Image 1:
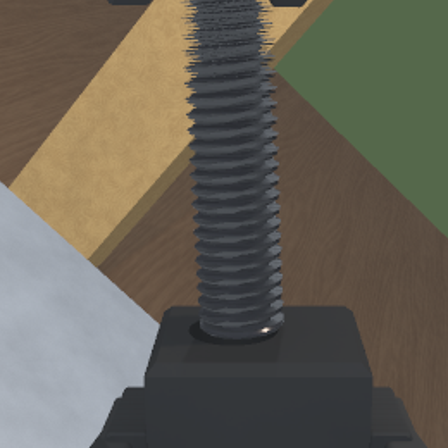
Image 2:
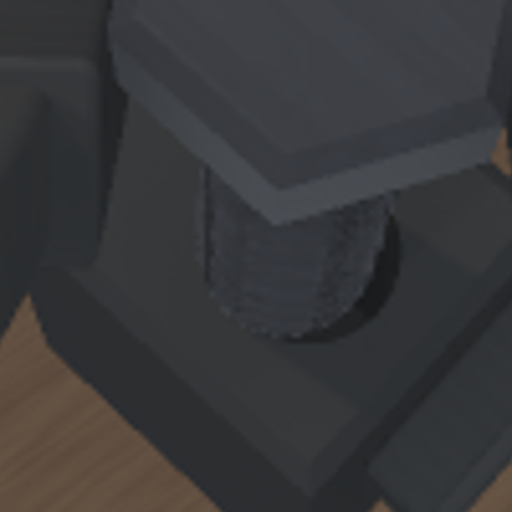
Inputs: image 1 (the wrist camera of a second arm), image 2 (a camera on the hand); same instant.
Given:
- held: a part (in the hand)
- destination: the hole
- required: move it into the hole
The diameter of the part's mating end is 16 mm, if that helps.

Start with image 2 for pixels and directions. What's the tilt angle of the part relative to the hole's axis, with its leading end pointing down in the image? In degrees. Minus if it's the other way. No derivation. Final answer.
-1
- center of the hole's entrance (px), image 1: (233, 329)
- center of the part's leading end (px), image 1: (241, 325)
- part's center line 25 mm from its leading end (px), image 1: (235, 191)
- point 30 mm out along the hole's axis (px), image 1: (231, 166)
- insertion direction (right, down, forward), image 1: [0.00, 0.94, 0.34]
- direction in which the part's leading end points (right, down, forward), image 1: [0.04, 0.94, 0.34]
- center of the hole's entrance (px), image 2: (308, 251)
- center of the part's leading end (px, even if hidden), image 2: (286, 249)
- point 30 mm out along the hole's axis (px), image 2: (313, 155)
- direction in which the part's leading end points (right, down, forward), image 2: [-0.06, 0.39, 0.92]
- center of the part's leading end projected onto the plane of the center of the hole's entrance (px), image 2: (286, 250)
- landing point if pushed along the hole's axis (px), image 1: (241, 327)
